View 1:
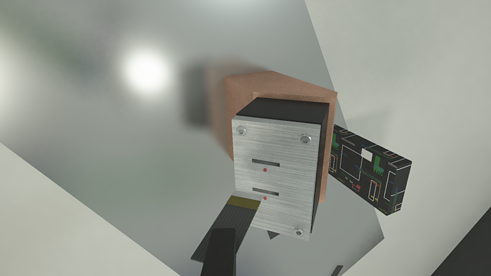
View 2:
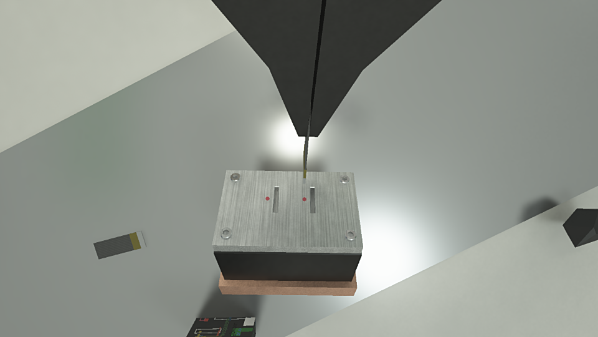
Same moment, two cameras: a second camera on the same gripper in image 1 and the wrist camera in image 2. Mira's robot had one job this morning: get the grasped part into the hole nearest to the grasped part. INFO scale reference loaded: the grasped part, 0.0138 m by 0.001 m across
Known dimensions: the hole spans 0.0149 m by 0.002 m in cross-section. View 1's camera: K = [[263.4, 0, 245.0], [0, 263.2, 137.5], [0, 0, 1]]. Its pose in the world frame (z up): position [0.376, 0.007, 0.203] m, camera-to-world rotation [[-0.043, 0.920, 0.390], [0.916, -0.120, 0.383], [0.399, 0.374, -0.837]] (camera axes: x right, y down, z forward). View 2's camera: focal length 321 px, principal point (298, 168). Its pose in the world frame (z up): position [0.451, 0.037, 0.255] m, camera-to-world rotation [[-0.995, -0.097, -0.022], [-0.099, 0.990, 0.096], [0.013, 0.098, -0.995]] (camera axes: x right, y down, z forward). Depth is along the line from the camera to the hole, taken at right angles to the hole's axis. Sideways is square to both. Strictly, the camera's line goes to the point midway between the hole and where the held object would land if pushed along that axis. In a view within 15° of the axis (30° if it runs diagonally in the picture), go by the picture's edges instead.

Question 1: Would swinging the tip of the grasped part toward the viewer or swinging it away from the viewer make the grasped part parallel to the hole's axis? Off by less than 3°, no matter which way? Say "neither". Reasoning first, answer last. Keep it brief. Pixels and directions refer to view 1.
If it were straight, the grasped part would be seen about 42° from end-on
It's seen about 40° from end-on
Its back end leans 42 - 40 = 2° toward the viewer, so its tip points away from the viewer
Final answer: neither
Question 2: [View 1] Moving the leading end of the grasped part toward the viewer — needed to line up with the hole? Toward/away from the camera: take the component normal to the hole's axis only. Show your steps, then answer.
View 1: tip at (248, 193), hole at (265, 162)
View 2: tip at (304, 170), hole at (312, 199)
Let g be the gap along the axis, d the offset away from view 1's camera, and s the offset to the right in view 1
s ≈ 1.3 mm
In view 1 it looks 15.9 mm out along the axis: 0.57 g + 0.82 d - 0.01 s = 15.9
In view 2 it looks -5.1 mm across the axis (right is positive): -0.93 d - 0.37 s = -5.1
Solving: g = 20.8 mm, d = 5.0 mm
Final answer: yes
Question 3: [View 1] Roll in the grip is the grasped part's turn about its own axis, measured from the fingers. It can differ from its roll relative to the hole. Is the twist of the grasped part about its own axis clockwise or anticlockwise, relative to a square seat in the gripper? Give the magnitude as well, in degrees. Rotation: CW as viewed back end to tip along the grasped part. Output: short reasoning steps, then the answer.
Across its tip, its midline runs from (234, 191) to (263, 196)
Square in the fingers, that would run from (234, 191) to (263, 196)
So it's rolled about 0°
Final answer: 0°
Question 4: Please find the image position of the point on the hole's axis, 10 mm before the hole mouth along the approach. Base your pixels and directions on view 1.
(258, 172)
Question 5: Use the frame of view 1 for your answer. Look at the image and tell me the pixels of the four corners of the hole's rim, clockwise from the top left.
(251, 158), (279, 163), (279, 167), (251, 162)
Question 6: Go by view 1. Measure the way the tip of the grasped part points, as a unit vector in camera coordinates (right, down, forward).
[0.33, -0.39, 0.86]
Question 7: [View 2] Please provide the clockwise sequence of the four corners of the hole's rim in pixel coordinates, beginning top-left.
(310, 187), (314, 187), (315, 212), (310, 212)
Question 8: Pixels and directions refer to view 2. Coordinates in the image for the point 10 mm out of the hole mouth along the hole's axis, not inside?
(313, 187)
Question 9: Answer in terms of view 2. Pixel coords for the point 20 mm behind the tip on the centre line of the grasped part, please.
(306, 140)
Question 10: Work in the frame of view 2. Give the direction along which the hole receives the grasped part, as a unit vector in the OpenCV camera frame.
[-0.02, 0.64, 0.77]
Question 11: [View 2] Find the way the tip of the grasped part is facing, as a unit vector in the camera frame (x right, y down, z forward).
[-0.04, 0.60, 0.80]
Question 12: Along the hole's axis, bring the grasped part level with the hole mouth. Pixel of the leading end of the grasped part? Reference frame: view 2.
(302, 197)
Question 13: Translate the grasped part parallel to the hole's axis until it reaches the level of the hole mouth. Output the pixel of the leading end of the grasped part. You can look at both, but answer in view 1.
(263, 170)
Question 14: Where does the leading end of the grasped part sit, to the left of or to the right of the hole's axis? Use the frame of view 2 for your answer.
left
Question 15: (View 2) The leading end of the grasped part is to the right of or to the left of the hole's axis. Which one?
left
